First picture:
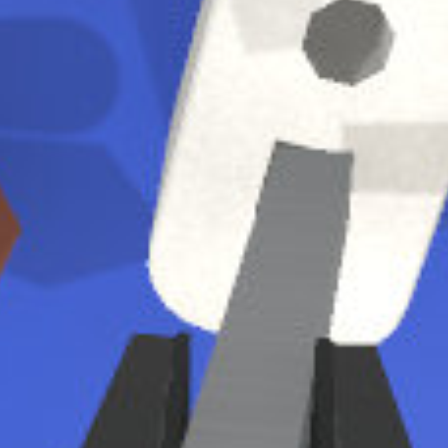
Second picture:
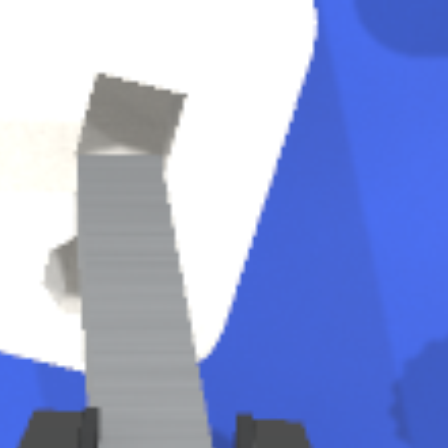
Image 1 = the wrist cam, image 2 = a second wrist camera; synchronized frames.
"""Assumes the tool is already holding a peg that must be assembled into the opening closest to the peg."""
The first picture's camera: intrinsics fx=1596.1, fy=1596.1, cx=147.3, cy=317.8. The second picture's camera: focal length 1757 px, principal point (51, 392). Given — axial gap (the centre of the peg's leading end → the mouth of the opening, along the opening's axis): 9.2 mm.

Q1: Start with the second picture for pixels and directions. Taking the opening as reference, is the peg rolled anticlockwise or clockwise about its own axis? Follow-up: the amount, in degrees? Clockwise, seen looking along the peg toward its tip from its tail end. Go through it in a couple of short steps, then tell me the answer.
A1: Across its tip, its midline runs from (76, 193) to (159, 193)
Matched to the opening, that would run from (77, 185) to (158, 201)
So it's rolled about 13° anticlockwise
Answer: 13° anticlockwise

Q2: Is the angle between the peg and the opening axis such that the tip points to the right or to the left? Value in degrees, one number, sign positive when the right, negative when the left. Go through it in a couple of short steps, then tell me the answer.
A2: Tip at (118, 193)
30 mm back along its center line: (135, 336)
If it were straight, that would be at (100, 328)
The difference has a component of 35.5 px to the right
At about 11.27 px/mm, that's 35.5 / 11.27 = 3.1 mm
Its tail end leans asin(3.1 / 30) = 6° that way, so its tip points to the left
Answer: -6

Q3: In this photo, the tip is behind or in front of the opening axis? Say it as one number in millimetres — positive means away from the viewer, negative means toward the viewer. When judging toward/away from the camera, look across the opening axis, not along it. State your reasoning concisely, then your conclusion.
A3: The second picture: tip at (118, 193), opening at (130, 126)
The first picture: tip at (313, 185), opening at (304, 186)
Let g be the gap along the axis, d the offset away from the second picture's camera, and s the offset to the right in the second picture
s ≈ -0.3 mm
In the second picture it looks 7.0 mm out along the axis: 0.36 g + 0.93 d = 7.0
In the first picture it looks -0.1 mm out along the axis: 0.37 g - 0.91 d - 0.17 s = -0.1
Solving: g = 9.3 mm, d = 3.9 mm
Answer: 3.9

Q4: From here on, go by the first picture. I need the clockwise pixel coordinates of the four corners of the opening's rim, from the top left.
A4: (275, 139), (355, 159), (331, 232), (254, 212)

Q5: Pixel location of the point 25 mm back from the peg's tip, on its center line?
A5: (292, 270)

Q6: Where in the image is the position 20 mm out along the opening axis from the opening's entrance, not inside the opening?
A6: (306, 254)

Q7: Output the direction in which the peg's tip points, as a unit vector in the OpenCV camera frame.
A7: [0.17, -0.42, 0.89]

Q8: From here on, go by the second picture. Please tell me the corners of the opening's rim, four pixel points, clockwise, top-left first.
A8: (96, 71), (187, 94), (163, 178), (74, 156)

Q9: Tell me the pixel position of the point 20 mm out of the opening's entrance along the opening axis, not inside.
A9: (120, 201)

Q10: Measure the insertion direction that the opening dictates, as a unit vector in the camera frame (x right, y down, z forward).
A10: [0.09, -0.50, 0.86]

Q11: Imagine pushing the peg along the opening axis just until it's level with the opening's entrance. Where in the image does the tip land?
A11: (122, 159)

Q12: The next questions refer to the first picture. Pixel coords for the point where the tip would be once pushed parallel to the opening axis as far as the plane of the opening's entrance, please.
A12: (311, 156)
